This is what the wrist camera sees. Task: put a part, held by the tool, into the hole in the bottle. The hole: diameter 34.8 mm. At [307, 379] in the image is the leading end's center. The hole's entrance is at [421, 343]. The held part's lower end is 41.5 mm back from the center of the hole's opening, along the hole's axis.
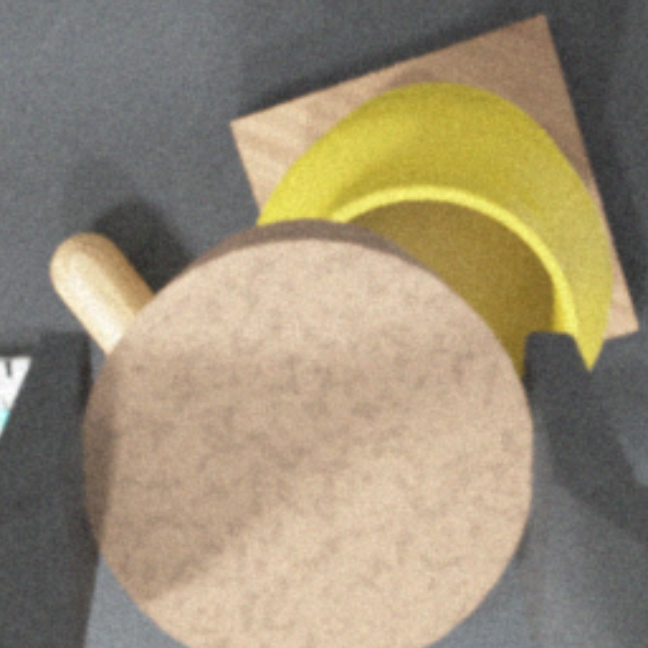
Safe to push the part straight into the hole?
No. Tilt the part's tail end 5° left, pivoting on its leading end. Shift the part 10 mm right and 4 mm down in the image. Then guide it straight in.
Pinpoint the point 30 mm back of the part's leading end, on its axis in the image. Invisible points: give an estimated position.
[307, 461]
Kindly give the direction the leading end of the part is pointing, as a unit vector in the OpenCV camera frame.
[0.00, -0.26, 0.96]
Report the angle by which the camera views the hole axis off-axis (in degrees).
11°
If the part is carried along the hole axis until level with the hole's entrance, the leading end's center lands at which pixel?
[336, 309]
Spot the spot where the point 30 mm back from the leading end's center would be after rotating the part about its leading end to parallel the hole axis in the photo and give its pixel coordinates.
[275, 455]
